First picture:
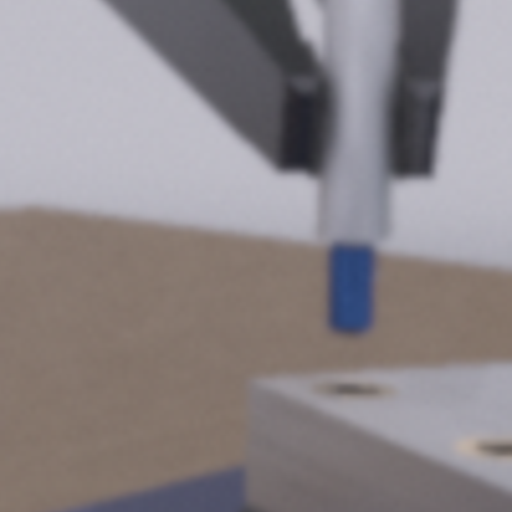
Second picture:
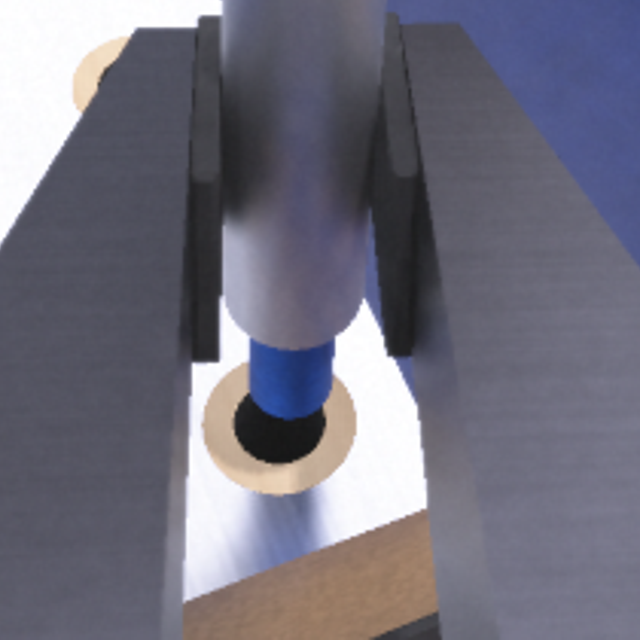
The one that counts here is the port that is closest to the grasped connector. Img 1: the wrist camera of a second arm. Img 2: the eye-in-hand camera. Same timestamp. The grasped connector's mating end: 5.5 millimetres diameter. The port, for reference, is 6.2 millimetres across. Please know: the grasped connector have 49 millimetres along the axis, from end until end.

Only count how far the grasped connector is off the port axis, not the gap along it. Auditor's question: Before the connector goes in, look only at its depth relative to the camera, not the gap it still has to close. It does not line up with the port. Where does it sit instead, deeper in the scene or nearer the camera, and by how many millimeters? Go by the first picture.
Deeper in the scene, 1.4 mm
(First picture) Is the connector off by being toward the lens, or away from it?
Away from the lens, 1.4 mm.
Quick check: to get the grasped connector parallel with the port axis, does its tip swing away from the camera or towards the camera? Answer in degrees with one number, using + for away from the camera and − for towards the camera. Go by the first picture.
1
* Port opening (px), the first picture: (354, 389)
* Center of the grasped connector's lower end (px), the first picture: (349, 332)
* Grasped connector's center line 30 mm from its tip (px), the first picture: (359, 74)
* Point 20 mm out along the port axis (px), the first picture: (361, 219)
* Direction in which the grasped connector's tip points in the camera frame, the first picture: [-0.04, 0.99, 0.14]
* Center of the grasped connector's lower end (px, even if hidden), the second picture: (290, 386)
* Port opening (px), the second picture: (279, 422)
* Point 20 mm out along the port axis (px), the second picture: (283, 239)
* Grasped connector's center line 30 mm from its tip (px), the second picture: (301, 83)
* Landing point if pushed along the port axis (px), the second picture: (288, 442)
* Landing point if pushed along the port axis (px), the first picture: (347, 387)
